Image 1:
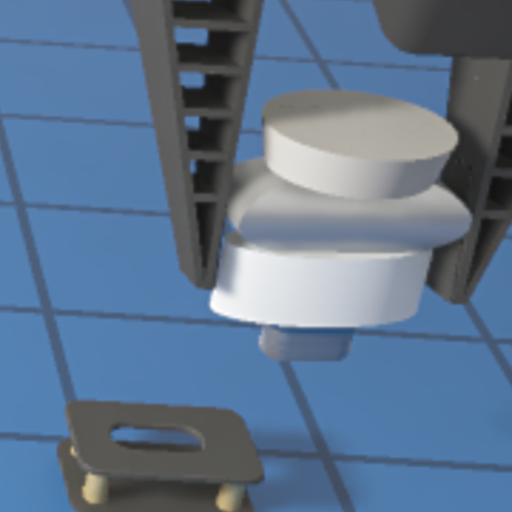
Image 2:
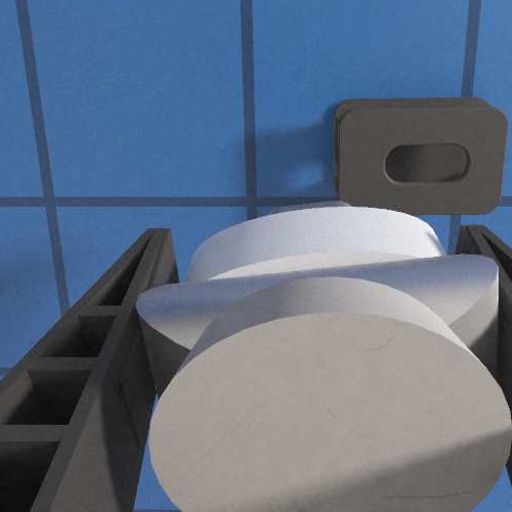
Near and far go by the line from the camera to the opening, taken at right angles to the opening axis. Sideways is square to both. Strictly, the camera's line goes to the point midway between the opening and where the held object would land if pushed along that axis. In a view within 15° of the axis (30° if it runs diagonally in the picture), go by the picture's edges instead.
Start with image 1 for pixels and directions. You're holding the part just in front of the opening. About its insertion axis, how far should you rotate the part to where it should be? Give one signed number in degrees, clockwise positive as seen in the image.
+6.1°
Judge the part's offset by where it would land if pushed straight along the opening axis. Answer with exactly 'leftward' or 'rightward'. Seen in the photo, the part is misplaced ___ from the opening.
rightward
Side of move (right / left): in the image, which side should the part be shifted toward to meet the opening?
Left
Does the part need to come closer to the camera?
Yes.
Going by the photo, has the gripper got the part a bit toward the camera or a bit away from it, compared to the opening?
A bit away from the camera, 14.8 mm.
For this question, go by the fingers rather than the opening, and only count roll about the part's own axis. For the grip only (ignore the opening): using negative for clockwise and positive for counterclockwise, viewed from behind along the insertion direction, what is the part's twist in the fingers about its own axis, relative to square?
6.1°
